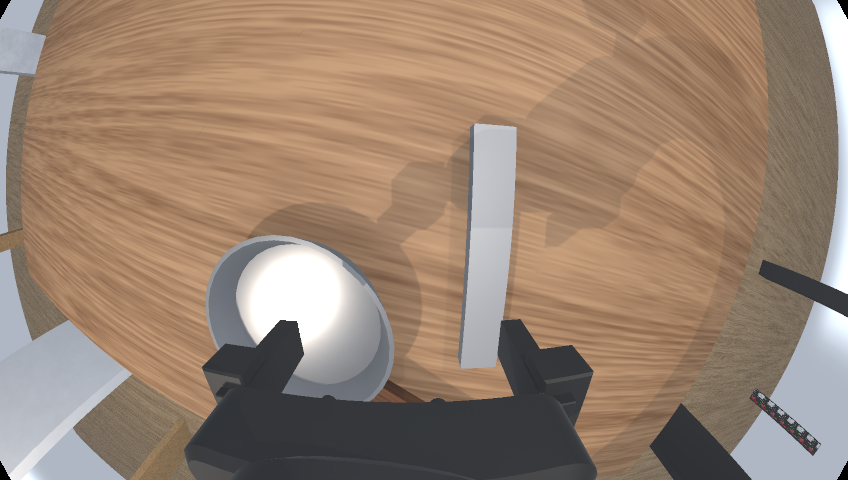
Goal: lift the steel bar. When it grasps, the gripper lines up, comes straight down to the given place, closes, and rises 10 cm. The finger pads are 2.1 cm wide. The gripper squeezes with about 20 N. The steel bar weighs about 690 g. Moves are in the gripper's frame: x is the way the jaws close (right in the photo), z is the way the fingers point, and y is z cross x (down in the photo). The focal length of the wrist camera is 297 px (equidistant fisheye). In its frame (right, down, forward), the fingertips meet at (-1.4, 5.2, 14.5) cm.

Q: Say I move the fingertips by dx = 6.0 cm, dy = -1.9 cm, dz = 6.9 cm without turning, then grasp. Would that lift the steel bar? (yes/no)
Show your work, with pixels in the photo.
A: Open fingertips: (413, 265) and (553, 261)
Their height above the table: 1.0 cm
Way in: clear.
The fingers overlap it by 0.7 cm from their tips.
Width at the pads: 2.9 cm
Once gripped, the pads press on it head-on.
Weight: about 690 g
Center of mass: (487, 256), 0.5 cm horizontally from the middle of where it's gripped
The pads can hold that.
Answer: yes

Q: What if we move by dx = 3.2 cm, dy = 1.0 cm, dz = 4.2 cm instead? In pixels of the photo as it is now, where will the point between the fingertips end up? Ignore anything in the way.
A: (451, 319)

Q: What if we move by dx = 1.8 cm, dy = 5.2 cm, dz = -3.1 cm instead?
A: (434, 451)
